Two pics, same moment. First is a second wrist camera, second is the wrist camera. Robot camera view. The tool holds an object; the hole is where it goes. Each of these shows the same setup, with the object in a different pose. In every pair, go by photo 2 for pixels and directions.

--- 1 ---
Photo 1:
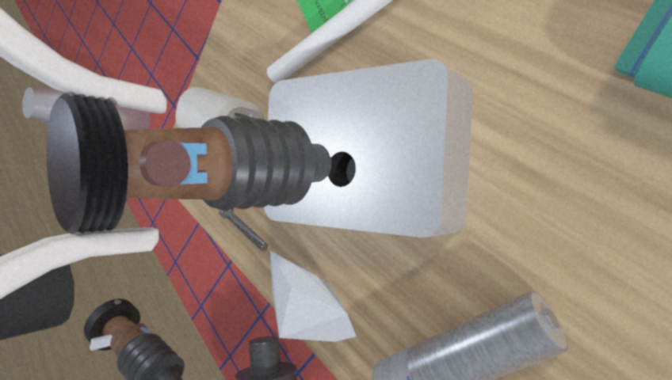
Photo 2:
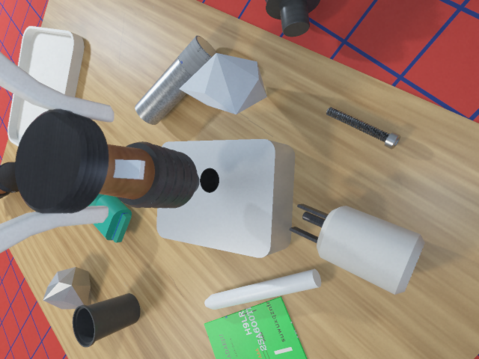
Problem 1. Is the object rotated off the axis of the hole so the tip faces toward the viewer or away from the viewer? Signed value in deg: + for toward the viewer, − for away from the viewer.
-10
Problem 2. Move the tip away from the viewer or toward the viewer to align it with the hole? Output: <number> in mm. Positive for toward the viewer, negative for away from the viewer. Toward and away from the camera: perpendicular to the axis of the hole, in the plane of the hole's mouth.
1.4
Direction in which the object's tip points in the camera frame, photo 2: [0.41, 0.10, 0.91]

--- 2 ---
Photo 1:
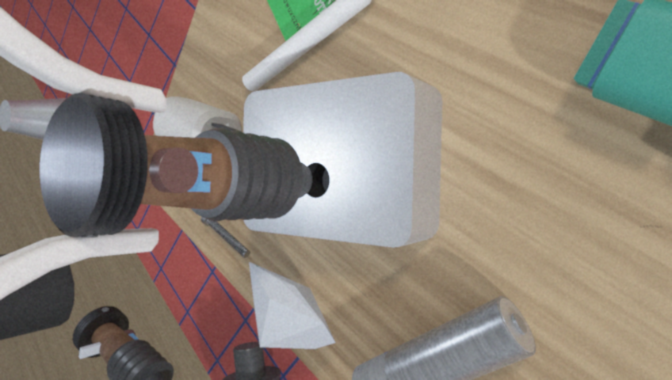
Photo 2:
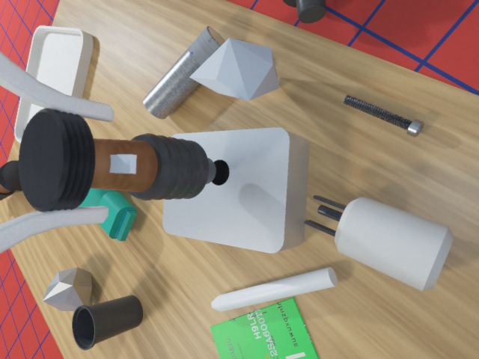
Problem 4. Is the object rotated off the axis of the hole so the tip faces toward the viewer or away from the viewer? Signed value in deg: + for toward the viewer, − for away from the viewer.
0
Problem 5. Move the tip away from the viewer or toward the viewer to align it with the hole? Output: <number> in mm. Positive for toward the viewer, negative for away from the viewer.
0.1
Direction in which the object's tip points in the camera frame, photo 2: [0.57, 0.02, 0.82]

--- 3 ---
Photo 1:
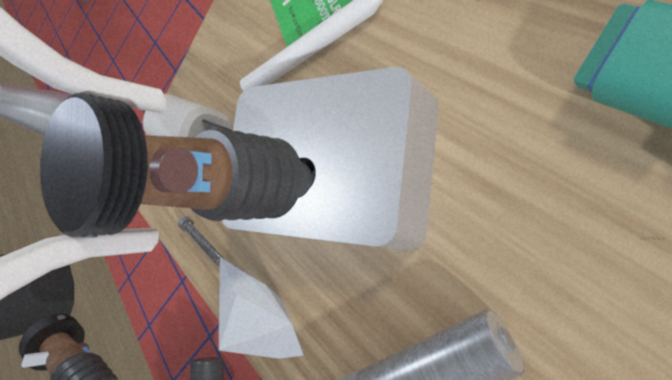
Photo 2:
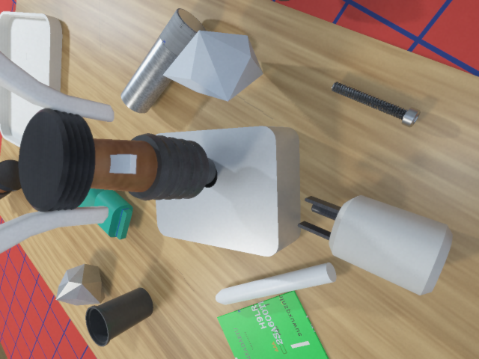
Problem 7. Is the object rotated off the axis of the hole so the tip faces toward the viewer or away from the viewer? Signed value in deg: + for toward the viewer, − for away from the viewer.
-1
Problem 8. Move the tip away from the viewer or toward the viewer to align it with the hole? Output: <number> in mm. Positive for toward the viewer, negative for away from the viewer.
-0.7
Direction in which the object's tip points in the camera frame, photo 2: [0.57, 0.02, 0.82]
